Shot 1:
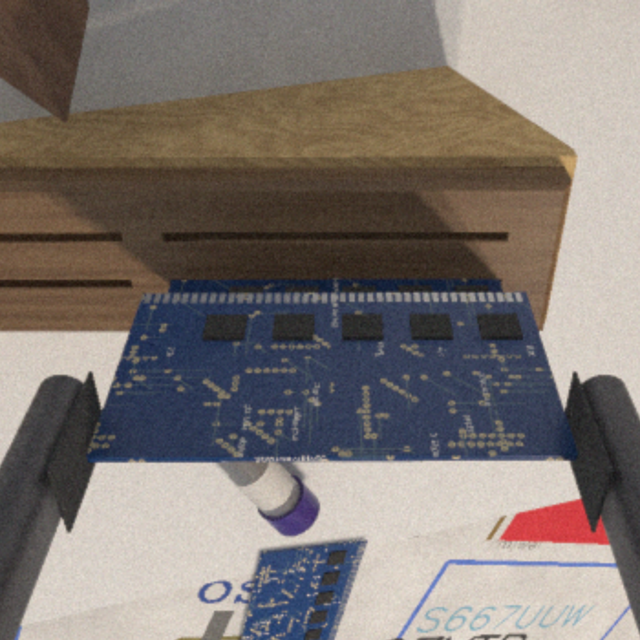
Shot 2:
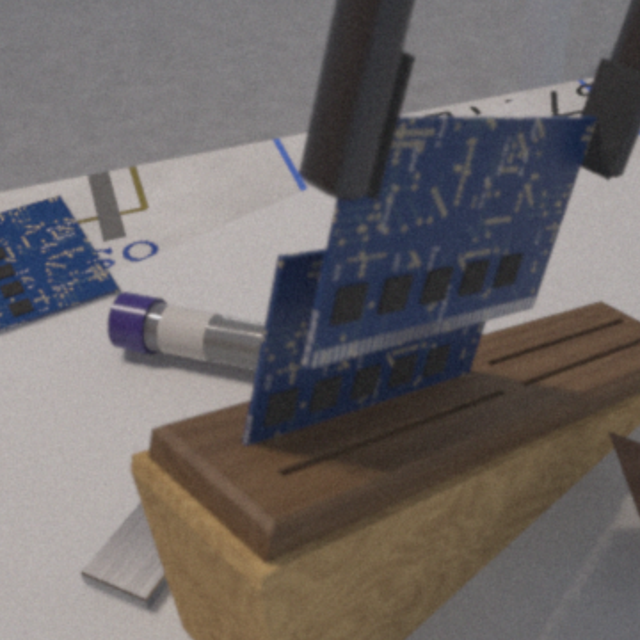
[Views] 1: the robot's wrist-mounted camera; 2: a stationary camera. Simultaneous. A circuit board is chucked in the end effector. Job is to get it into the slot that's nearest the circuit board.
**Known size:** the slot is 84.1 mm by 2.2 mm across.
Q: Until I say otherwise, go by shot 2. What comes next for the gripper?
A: It's lined up and straight, so slide it straight in.
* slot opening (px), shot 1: (335, 237)
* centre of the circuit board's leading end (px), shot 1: (334, 295)
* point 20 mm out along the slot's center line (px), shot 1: (334, 279)
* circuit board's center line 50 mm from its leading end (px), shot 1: (332, 451)
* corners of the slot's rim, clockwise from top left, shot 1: (167, 233), (502, 232), (501, 240), (169, 241)
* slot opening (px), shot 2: (406, 426)
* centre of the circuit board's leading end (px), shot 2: (432, 334)
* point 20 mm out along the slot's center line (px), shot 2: (426, 358)
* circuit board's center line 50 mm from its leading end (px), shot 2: (491, 125)
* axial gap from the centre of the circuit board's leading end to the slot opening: 27 mm
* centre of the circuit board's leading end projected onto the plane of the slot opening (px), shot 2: (405, 427)
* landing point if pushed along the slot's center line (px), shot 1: (336, 237)
